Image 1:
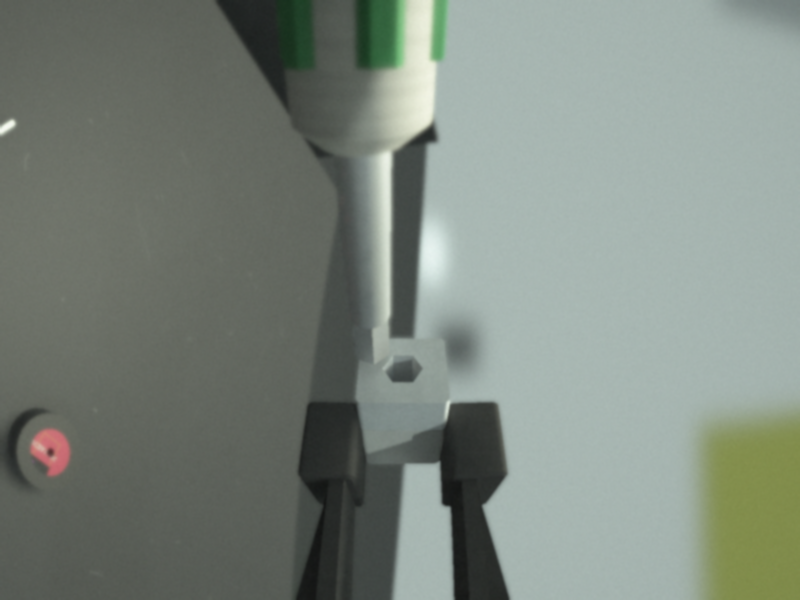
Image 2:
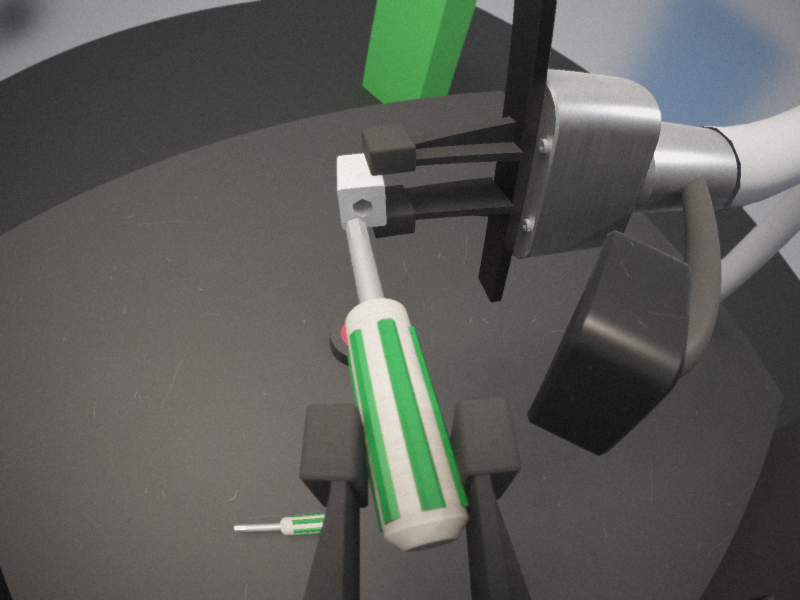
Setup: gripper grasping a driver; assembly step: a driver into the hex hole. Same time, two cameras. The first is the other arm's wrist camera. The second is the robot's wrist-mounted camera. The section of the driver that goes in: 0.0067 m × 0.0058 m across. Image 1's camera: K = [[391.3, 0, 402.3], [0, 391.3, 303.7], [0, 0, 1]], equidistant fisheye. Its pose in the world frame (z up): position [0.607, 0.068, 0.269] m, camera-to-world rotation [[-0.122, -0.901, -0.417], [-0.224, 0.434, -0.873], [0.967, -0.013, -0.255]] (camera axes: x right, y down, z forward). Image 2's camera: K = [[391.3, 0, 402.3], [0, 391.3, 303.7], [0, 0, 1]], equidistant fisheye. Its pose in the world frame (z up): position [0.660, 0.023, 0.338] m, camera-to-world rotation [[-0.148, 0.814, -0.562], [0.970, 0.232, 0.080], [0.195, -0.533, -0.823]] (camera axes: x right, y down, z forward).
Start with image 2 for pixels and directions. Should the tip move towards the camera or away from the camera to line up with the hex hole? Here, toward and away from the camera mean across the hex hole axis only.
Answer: Towards
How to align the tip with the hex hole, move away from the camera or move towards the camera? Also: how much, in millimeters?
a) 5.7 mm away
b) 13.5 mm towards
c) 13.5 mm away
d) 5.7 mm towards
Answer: d
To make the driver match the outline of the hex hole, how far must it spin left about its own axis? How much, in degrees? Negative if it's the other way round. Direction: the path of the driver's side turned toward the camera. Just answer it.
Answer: +18.3
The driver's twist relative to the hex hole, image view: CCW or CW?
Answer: CW
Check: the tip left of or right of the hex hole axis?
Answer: Left
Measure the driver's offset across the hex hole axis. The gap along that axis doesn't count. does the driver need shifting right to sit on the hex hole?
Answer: yes
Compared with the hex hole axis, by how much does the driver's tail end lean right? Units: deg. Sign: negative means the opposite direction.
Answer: +4.4
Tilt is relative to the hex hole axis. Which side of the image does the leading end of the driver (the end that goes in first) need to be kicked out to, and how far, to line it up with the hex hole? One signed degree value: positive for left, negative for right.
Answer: -4.4°
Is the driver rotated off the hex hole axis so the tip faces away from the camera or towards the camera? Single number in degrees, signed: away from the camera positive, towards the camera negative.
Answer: +1.5
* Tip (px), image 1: (371, 350)
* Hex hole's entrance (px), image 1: (402, 368)
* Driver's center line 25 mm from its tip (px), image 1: (365, 236)
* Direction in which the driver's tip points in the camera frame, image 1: [-0.02, 0.70, 0.72]
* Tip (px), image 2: (355, 225)
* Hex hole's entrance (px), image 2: (362, 208)
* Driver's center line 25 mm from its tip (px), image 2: (366, 276)
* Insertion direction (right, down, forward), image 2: [-0.14, -0.74, 0.66]
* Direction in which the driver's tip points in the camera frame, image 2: [-0.21, -0.71, 0.67]
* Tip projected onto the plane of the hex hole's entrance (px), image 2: (355, 223)
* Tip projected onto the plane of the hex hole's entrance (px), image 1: (371, 356)
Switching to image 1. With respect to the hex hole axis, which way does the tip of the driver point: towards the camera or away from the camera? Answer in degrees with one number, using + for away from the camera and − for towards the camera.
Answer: +4.5
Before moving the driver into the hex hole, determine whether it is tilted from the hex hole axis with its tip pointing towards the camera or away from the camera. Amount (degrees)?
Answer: Away, 4.5°
